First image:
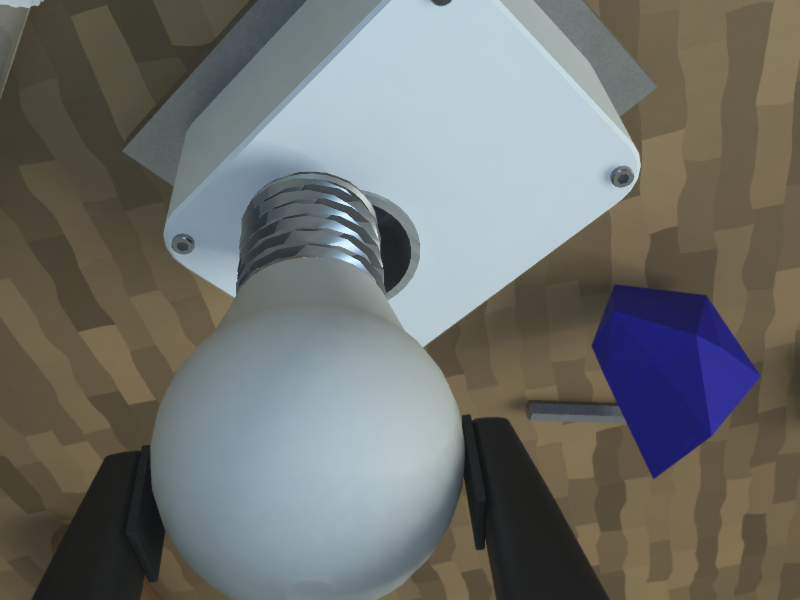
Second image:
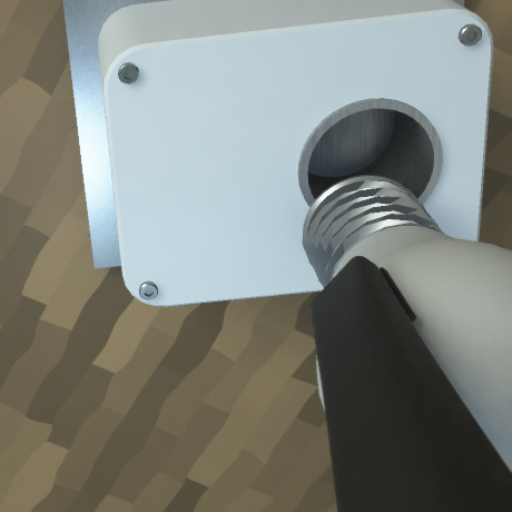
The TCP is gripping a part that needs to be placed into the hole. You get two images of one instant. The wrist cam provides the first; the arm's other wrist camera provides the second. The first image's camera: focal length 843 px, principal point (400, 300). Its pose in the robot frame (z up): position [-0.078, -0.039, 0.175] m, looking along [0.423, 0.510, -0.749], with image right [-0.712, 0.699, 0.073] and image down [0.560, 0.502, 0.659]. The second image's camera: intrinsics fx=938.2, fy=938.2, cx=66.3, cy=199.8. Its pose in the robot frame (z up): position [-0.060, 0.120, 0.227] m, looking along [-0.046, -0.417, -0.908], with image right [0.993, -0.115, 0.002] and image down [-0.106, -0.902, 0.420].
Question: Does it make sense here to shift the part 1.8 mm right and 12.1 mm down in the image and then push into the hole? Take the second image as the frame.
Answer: No. That move goes the wrong way. Move the part 1.8 mm right and 12.1 mm up in the image. Then slide it straight in.
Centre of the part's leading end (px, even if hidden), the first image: (311, 225)
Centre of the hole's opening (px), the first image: (344, 255)
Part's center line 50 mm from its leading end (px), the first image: (310, 431)
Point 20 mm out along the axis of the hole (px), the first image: (347, 323)
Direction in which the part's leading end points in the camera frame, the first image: [-0.08, -0.66, 0.75]
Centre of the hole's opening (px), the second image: (370, 167)
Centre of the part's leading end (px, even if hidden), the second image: (360, 226)
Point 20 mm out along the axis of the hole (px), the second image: (401, 207)
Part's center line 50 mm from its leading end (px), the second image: (445, 358)
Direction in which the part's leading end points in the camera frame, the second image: [0.00, -0.42, 0.91]
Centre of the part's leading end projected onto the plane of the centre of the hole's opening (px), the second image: (355, 218)
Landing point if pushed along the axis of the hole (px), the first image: (311, 213)
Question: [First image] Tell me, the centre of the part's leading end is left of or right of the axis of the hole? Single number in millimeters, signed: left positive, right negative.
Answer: 6.4
